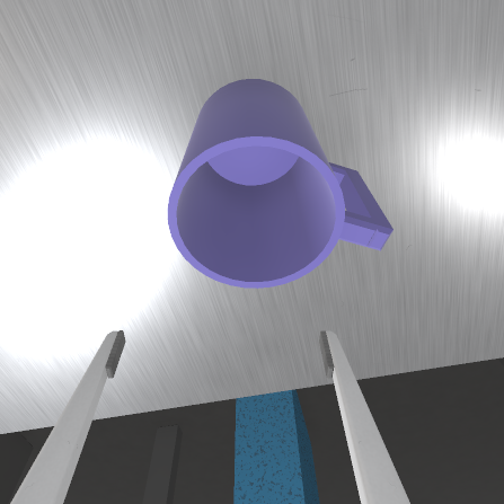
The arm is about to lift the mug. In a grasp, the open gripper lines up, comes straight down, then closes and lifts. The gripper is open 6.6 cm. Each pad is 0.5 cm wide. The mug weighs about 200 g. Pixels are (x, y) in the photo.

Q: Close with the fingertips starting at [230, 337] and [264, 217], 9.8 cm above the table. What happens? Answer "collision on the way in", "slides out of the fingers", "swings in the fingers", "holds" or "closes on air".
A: closes on air
